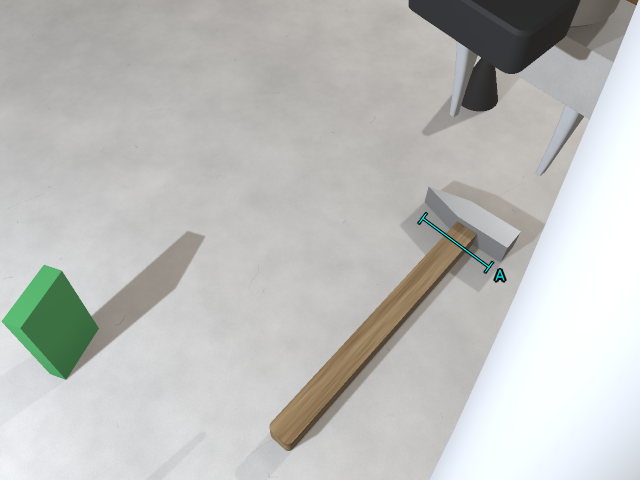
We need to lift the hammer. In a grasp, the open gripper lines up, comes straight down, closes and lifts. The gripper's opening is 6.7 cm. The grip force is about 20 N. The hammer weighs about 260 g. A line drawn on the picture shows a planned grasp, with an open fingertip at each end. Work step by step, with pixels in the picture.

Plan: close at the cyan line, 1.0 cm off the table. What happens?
Open fingertips: (422, 218) and (488, 267)
Way in: clear.
The fingers overlap it by 0.6 cm from their tips.
Width at the pads: 1.8 cm
Once gripped, the pads press on it head-on.
Weight: about 260 g
Center of mass: (462, 238), 0.7 cm horizontally from the middle of where it's gripped
The pads can hold that.
Answer: It's held firmly, and lifts cleanly.
